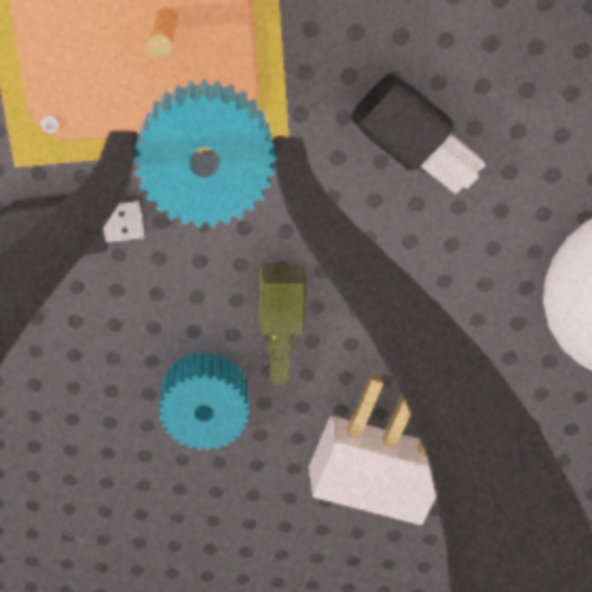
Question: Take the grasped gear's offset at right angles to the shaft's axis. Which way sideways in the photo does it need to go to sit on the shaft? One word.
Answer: left

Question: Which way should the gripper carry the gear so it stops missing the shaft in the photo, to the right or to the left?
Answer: It should carry it to the left.

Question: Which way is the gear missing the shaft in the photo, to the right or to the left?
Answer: It's missing it to the right.

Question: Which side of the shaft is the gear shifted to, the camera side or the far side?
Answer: The far side, 19.3 mm.
